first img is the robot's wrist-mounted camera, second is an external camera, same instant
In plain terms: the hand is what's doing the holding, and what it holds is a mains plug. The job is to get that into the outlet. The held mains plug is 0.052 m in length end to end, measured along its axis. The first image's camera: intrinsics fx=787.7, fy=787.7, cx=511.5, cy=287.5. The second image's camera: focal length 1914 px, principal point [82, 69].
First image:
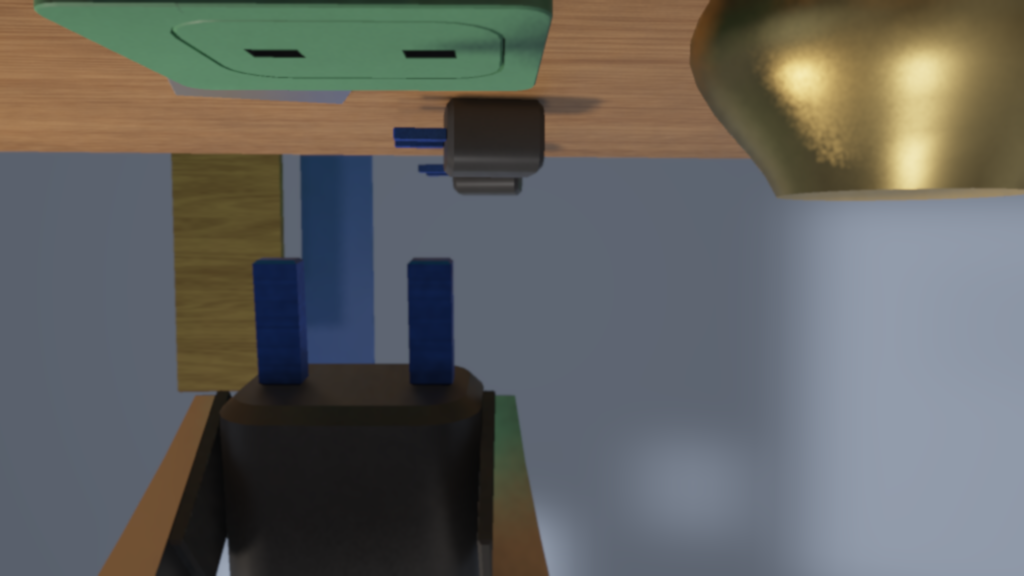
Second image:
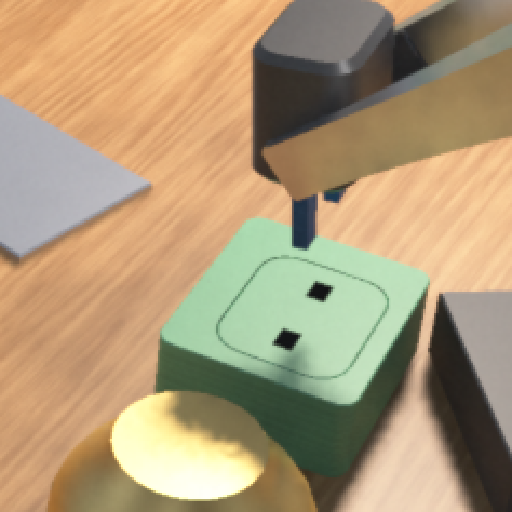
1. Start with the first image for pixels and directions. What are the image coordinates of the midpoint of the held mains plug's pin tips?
[354, 258]

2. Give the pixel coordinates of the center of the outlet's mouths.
[352, 54]

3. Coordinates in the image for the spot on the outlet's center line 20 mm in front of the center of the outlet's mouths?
[354, 194]

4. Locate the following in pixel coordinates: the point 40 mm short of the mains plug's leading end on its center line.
[362, 518]

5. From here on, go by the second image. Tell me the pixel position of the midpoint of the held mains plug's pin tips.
[319, 219]

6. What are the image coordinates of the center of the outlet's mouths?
[303, 315]

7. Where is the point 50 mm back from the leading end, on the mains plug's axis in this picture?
[324, 35]

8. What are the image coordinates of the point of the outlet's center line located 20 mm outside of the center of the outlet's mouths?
[312, 250]

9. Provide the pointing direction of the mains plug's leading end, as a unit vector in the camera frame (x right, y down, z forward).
[0.04, 0.88, 0.48]

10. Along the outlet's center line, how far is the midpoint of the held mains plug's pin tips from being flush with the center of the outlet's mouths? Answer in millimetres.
29 mm

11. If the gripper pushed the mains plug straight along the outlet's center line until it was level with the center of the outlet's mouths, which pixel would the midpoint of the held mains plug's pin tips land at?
[305, 315]

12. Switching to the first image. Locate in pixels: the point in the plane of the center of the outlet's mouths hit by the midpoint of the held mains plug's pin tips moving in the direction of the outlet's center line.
[351, 53]

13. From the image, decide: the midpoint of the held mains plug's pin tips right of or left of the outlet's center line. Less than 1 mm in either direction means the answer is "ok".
ok

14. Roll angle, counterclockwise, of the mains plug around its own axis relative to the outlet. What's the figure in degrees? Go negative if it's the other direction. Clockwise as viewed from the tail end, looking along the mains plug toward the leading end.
1

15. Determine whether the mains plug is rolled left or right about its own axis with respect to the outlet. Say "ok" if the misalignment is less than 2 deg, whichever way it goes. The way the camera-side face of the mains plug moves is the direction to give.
ok

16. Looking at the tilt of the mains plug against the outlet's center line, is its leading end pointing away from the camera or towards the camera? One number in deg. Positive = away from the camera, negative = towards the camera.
-6
